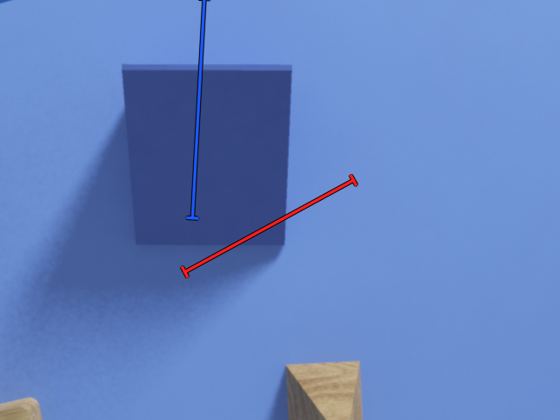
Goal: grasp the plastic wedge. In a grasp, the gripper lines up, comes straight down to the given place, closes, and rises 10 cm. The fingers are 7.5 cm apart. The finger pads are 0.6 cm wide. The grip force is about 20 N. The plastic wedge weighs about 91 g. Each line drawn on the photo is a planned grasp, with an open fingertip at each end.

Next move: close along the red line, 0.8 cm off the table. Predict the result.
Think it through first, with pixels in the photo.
Open fingertips: (184, 271) and (353, 180)
Way in: clear.
The fingers overlap it by 0.6 cm from their tips.
They meet a corner or a slope.
That's too steep for friction to hold.
Answer: It slips out of the fingers as they lift.
